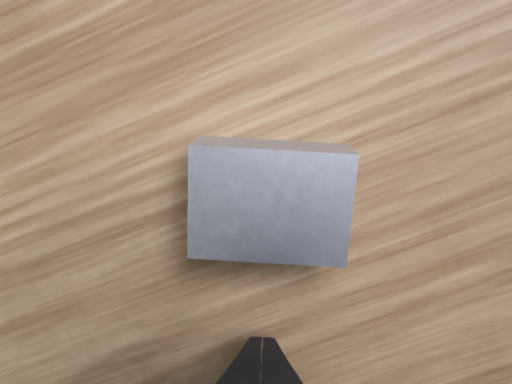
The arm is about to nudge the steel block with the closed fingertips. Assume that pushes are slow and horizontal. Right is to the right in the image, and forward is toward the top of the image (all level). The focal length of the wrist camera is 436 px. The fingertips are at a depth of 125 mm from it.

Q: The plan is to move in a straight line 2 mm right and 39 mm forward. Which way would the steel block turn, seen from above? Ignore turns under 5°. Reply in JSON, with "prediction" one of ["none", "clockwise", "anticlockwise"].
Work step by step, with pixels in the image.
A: The push goes from [262, 344] to [269, 215].
In the image, it goes mostly up.
The center of mass is at [269, 199].
The push's line passes through the center of mass.
Pushing up, through the center of mass, slides it with almost no turn.
Answer: {"prediction": "none"}

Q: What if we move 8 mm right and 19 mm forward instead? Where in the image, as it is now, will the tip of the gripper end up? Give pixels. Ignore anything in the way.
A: [290, 284]
